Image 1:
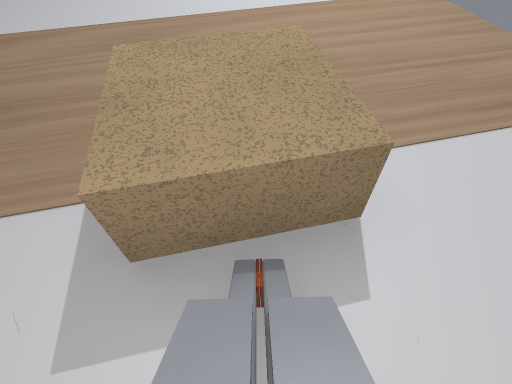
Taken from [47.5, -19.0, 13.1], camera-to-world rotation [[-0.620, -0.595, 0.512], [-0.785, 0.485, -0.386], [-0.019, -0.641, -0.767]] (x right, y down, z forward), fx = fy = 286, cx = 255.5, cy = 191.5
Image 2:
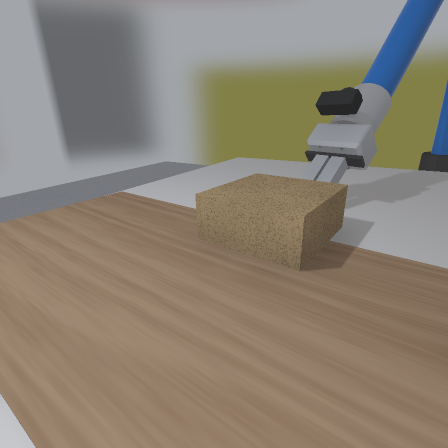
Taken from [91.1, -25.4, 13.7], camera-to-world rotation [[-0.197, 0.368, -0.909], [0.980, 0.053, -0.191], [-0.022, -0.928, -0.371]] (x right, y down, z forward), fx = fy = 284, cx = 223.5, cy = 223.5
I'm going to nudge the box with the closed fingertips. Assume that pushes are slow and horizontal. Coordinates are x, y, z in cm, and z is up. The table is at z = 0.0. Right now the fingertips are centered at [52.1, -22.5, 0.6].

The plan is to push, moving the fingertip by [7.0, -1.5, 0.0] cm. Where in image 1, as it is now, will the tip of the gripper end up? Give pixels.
[206, 170]

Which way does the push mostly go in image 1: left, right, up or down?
up

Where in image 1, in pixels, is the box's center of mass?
[228, 124]

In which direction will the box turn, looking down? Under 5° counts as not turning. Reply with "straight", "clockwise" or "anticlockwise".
clockwise
